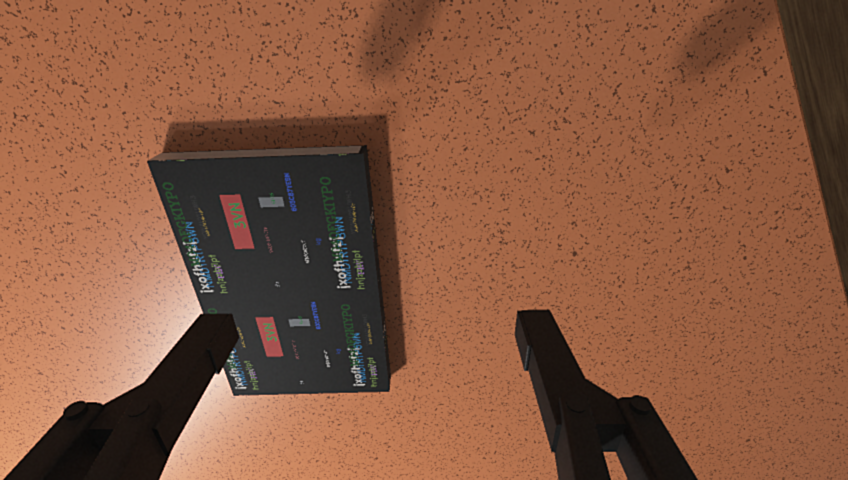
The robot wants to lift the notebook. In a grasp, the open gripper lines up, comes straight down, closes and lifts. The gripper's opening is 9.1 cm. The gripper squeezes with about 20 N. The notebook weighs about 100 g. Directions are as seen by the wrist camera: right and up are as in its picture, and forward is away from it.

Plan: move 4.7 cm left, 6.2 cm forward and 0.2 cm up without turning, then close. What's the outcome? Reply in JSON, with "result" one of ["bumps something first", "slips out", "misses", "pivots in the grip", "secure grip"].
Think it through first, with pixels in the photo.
Open fingertips: (195, 294) and (387, 291)
Their height above the table: 0.8 cm
Way in: clear.
The fingers overlap it by 0.3 cm from their tips.
Width at the pads: 8.4 cm
Once gripped, the pads press on it head-on.
Weight: about 100 g
Center of mass: (290, 287), 0.2 cm horizontally from the middle of where it's gripped
The pads can hold that.
Answer: {"result": "secure grip"}

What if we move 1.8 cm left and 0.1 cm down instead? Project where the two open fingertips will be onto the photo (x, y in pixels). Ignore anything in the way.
(182, 329) and (461, 326)

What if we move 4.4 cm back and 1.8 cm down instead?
(149, 444) and (558, 440)

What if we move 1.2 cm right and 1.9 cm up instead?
(273, 266) and (552, 263)

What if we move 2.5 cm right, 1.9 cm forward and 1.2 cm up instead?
(326, 282) and (571, 279)

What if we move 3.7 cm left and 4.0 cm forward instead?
(190, 306) and (405, 303)

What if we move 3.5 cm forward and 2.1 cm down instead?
(274, 360) and (496, 358)

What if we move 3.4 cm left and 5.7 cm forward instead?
(217, 300) and (415, 298)
